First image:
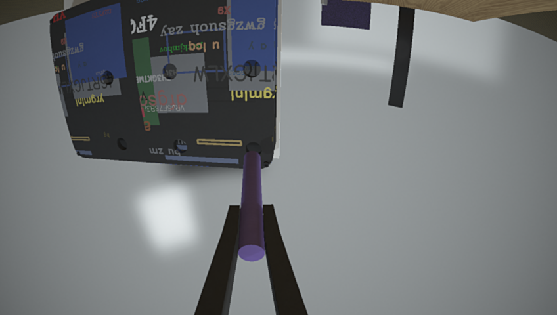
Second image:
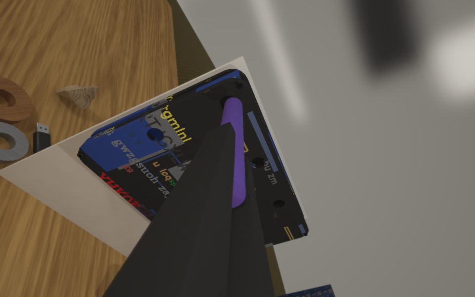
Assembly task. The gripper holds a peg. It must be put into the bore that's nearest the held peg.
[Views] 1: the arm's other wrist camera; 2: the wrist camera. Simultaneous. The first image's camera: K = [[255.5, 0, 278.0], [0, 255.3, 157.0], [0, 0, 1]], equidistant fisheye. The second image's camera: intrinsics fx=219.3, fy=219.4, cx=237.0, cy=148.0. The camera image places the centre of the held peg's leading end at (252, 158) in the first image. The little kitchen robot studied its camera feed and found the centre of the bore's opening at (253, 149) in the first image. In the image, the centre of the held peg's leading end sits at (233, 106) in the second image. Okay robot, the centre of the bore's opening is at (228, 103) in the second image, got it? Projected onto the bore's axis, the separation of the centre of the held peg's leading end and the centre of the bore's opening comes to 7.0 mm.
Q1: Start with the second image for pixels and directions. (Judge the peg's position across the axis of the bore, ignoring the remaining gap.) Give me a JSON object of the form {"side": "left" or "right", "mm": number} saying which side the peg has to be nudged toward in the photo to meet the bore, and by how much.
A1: {"side": "left", "mm": 3.2}
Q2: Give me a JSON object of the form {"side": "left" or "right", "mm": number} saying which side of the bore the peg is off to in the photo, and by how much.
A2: {"side": "right", "mm": 3.2}
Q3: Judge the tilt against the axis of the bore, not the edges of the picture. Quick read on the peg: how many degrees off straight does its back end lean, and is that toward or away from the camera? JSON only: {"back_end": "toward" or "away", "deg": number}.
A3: {"back_end": "toward", "deg": 8}
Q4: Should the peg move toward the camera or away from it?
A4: away
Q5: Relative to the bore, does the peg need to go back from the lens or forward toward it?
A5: Back from the lens, 1.2 mm.
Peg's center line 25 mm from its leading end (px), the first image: (251, 177)
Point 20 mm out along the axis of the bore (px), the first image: (248, 163)
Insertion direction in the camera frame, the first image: [0.07, -0.49, 0.87]
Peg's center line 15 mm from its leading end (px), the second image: (232, 114)
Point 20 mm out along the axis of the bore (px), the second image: (229, 117)
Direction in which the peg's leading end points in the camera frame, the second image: [0.01, -0.48, 0.88]
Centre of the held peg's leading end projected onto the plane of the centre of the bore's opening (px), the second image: (233, 101)
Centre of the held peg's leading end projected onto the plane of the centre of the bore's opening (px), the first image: (253, 153)
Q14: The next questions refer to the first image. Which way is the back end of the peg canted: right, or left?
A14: It's canted right.
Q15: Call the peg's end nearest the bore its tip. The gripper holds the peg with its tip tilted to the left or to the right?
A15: The tip is tilted to the left.
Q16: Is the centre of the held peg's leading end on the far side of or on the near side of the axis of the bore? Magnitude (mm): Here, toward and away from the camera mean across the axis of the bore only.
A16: 3.3 mm to the far side
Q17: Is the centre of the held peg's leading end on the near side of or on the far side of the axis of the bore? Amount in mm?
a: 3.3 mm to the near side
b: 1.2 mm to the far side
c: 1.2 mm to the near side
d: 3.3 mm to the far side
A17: d
